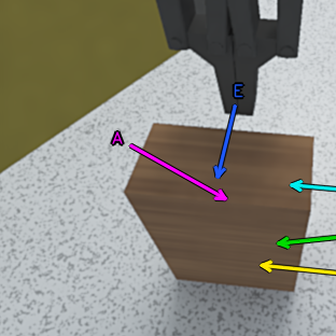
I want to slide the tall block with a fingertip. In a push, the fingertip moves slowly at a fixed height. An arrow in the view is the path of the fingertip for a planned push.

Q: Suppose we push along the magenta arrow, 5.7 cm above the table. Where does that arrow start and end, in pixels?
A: From (131, 145) to (225, 198)

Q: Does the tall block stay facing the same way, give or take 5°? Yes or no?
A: Yes
